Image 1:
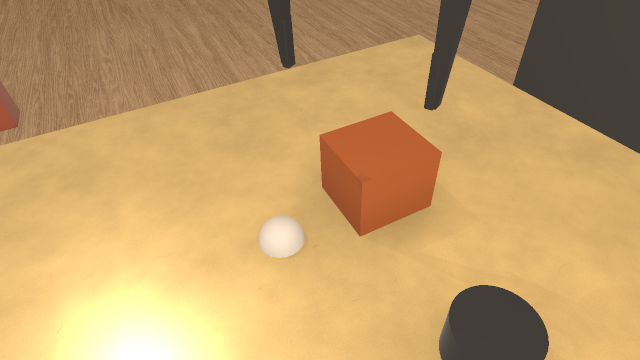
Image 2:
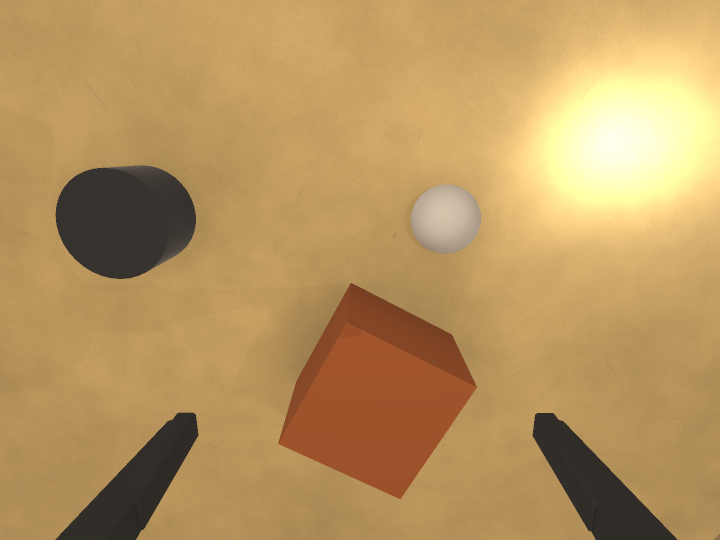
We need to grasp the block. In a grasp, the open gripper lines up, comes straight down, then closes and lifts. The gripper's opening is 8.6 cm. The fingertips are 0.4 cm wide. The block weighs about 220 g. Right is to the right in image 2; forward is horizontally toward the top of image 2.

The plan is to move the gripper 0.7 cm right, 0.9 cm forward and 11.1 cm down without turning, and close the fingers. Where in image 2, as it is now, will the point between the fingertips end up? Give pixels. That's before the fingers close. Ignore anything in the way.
(377, 273)

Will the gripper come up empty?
Yes.
